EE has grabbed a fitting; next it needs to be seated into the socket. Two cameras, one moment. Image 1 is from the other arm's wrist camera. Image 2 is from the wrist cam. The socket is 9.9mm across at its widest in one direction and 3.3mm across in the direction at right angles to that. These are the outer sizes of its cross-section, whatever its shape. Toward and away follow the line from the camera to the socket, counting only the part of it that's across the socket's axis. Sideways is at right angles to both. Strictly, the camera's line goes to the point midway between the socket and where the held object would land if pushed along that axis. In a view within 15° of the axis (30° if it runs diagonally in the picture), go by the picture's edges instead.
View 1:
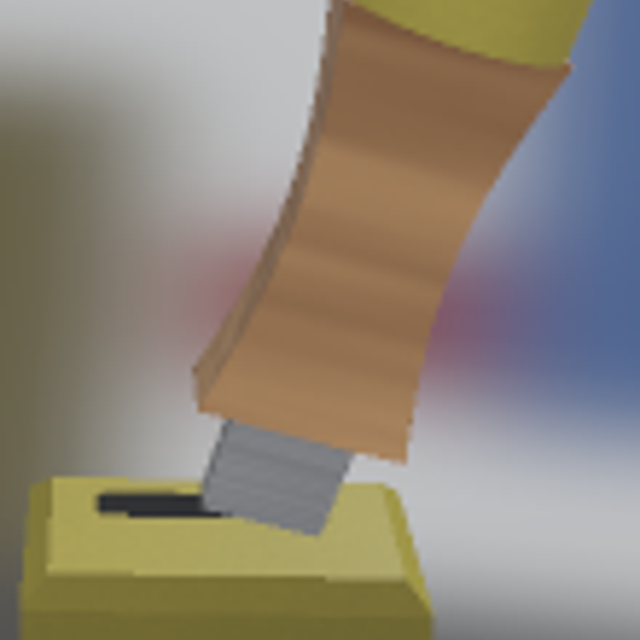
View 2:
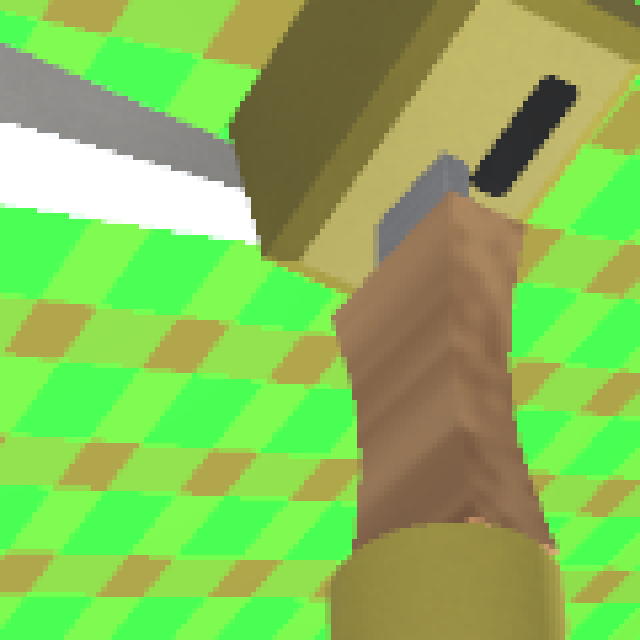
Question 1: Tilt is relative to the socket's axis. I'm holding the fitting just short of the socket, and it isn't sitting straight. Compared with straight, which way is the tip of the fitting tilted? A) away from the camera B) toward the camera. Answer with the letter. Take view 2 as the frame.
B

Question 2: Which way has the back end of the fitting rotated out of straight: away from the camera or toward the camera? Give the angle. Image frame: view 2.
Away from the camera, 9°

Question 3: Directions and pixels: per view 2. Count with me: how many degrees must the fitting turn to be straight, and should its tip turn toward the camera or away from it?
9 degrees, away from the camera.

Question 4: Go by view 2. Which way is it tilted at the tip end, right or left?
right

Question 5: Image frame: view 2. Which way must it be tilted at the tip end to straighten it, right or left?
left

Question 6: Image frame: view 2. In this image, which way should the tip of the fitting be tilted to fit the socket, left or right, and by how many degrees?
Left, 13 degrees

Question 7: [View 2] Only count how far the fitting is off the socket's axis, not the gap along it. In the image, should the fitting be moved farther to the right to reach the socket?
Yes

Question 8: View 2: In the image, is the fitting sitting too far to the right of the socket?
No
